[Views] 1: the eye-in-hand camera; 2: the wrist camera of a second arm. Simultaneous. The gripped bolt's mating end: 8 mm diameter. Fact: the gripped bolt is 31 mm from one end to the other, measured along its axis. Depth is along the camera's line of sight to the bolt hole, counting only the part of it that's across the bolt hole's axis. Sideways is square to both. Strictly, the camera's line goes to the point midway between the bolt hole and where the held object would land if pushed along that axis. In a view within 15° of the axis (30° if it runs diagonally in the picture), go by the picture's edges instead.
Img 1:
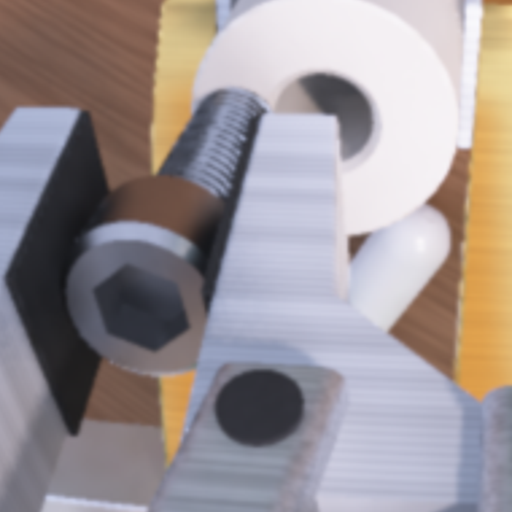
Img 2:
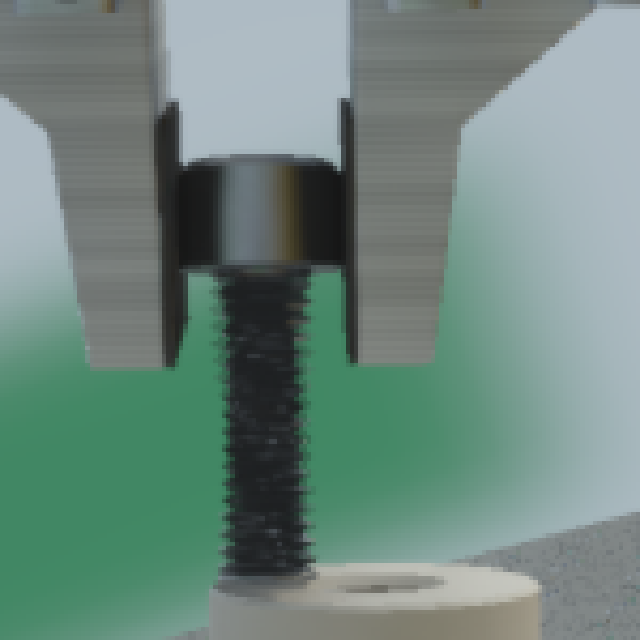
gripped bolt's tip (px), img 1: (236, 124)
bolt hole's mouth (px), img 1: (322, 123)
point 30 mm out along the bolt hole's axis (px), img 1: (262, 321)
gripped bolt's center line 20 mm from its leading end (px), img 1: (181, 230)
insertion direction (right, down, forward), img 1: [0.00, -0.45, 0.89]
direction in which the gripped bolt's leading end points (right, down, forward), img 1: [0.00, -0.41, 0.91]
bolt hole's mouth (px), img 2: (374, 582)
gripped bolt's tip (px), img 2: (267, 580)
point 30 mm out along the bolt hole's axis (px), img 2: (368, 179)
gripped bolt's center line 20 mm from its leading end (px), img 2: (262, 312)
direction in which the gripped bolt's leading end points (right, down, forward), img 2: [0.02, 1.00, 0.06]
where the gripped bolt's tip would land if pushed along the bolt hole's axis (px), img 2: (267, 584)
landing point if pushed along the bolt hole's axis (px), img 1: (237, 123)
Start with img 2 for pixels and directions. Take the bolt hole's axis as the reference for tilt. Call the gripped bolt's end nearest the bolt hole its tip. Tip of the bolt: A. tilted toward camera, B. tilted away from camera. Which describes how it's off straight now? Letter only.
A
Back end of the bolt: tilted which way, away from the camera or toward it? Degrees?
Away from the camera, 3°
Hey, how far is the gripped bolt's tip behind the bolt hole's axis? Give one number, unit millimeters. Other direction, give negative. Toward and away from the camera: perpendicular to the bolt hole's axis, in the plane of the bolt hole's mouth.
-0.2
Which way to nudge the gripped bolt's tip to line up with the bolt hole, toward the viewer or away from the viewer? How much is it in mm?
away, 0.2 mm
